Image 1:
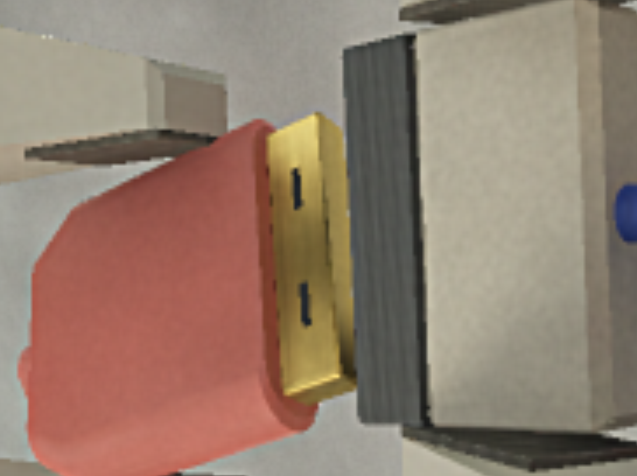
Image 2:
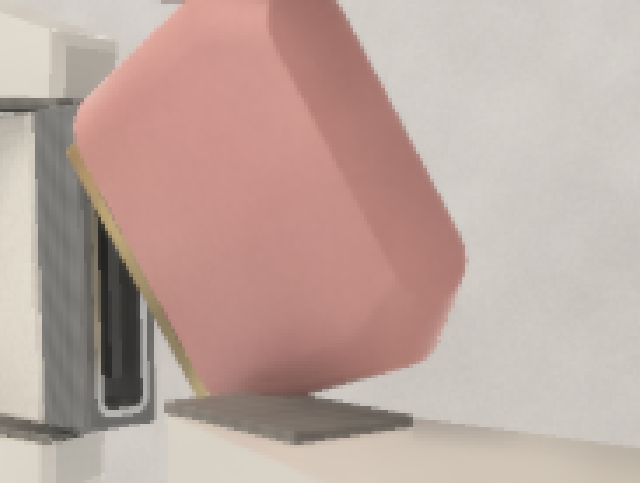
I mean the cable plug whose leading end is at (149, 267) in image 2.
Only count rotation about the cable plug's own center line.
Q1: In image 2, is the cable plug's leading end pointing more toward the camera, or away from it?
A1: away

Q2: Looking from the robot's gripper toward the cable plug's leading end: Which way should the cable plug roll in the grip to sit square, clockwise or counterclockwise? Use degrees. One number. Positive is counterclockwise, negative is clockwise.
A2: -21.9

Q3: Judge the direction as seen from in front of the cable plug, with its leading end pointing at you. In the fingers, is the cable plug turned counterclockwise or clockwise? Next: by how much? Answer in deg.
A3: clockwise, 21.9°
